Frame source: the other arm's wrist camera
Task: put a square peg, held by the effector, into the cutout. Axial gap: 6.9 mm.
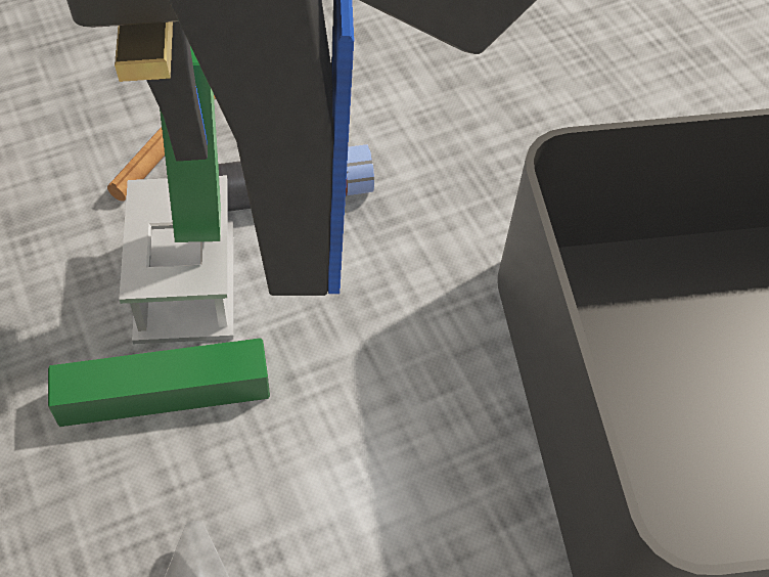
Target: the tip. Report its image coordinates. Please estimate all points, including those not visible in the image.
[198, 227]
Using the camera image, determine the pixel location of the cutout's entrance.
[175, 243]
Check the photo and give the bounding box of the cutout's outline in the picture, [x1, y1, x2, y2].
[148, 222, 200, 265]
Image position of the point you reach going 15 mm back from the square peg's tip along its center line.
[195, 194]
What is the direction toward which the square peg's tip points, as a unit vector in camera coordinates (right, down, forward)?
[-0.02, 0.68, 0.73]
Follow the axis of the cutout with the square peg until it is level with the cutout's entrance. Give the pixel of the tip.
[200, 239]
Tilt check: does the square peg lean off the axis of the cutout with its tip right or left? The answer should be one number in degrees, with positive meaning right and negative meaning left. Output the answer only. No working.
-4
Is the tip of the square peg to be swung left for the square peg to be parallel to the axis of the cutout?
no
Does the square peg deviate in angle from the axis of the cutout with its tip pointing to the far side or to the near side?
near side
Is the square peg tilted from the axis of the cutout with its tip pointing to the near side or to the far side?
near side
